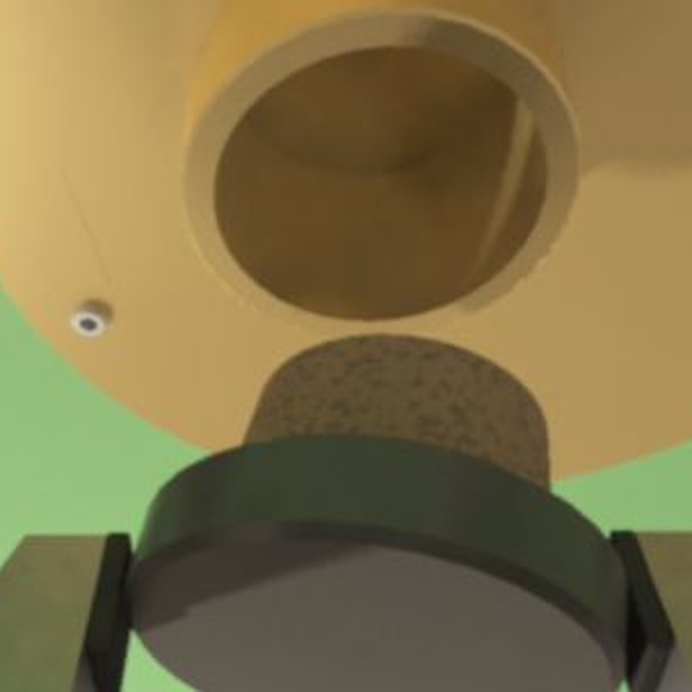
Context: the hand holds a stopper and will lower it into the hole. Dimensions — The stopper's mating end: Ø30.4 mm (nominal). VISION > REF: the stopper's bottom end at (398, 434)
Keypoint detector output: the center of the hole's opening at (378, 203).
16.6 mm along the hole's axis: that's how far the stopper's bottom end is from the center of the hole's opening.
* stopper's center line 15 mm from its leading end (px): (377, 566)
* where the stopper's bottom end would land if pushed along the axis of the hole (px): (390, 311)
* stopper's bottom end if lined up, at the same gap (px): (386, 332)
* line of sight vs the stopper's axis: 53°
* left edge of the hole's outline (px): (216, 220)
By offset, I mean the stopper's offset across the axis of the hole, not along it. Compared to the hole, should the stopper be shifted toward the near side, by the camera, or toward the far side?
Toward the near side, 14 mm.
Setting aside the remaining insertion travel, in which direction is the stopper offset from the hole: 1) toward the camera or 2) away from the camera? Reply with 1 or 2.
2
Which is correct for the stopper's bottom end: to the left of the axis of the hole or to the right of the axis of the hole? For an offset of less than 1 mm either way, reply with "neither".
neither
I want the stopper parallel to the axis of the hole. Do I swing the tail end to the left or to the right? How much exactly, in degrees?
10° right
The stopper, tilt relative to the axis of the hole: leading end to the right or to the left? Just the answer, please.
right
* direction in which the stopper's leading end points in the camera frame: [0.19, -0.85, 0.49]
